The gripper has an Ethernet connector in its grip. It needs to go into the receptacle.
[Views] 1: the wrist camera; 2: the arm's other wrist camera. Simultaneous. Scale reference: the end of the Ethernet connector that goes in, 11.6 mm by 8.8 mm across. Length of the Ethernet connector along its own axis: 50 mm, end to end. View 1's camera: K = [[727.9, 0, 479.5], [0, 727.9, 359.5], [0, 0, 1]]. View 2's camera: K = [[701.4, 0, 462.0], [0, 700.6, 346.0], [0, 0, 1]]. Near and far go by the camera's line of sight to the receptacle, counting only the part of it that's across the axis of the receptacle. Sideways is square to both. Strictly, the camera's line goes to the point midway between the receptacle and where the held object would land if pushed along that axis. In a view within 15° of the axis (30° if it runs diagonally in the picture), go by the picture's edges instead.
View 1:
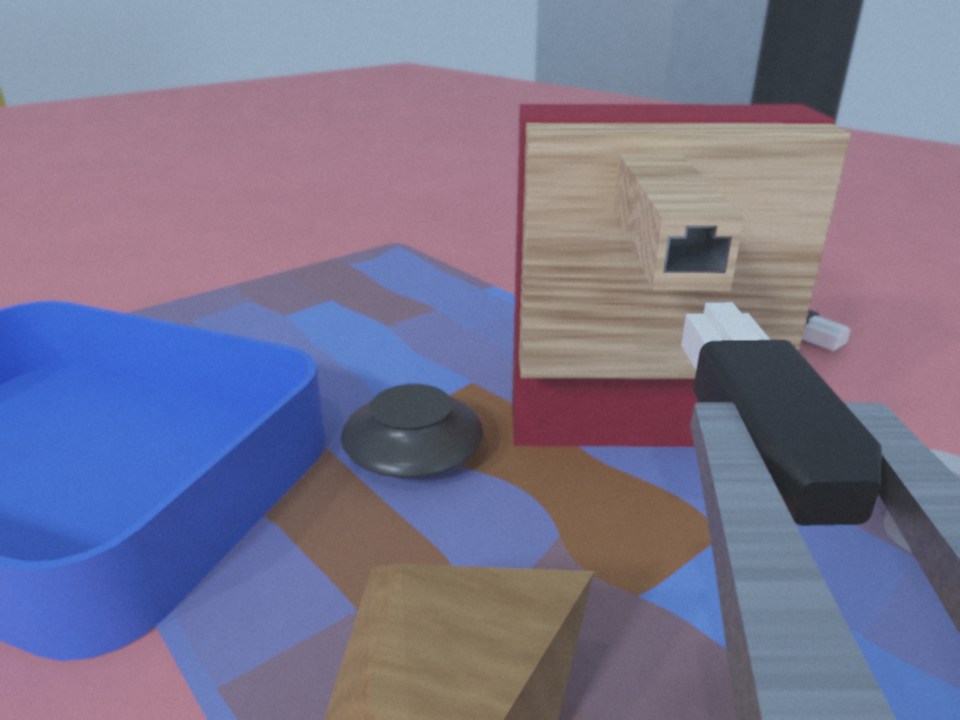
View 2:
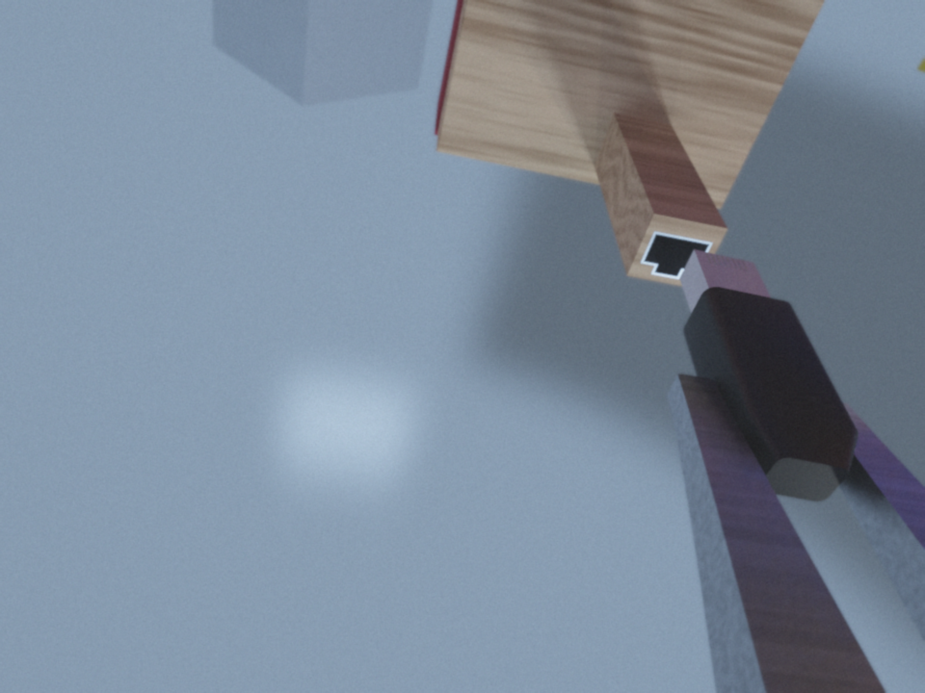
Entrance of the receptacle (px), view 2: (676, 252)
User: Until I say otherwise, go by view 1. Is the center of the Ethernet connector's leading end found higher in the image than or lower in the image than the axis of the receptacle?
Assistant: Lower
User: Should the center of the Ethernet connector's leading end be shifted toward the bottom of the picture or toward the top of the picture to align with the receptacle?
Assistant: Up
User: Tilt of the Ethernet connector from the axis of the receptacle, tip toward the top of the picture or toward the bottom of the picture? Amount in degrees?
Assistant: 0 degrees
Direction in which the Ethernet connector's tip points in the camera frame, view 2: [0.05, -0.64, 0.77]
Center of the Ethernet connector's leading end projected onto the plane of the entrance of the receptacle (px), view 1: (690, 290)
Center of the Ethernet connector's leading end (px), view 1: (714, 328)
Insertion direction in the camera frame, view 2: [0.01, -0.64, 0.77]
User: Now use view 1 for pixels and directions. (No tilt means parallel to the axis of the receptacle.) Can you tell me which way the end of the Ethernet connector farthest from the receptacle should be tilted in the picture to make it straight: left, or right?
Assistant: Left
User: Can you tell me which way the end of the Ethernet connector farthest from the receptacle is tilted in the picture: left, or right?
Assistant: Right
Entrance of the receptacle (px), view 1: (697, 254)
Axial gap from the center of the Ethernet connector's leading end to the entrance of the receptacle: 1.81 cm
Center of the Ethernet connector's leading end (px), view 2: (715, 269)
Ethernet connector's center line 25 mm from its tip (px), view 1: (763, 399)
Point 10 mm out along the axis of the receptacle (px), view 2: (687, 279)
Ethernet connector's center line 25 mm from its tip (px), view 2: (751, 356)
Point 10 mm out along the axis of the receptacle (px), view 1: (710, 273)
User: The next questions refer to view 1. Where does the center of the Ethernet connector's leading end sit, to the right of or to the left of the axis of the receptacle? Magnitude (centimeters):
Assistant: 0.03 cm left
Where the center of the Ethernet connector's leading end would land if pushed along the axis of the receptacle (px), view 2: (692, 221)
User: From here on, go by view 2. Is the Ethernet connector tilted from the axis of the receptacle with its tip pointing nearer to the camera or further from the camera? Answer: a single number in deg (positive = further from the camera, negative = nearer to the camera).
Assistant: 1
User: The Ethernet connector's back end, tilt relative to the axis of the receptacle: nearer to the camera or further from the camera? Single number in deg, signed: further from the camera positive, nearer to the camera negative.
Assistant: -1
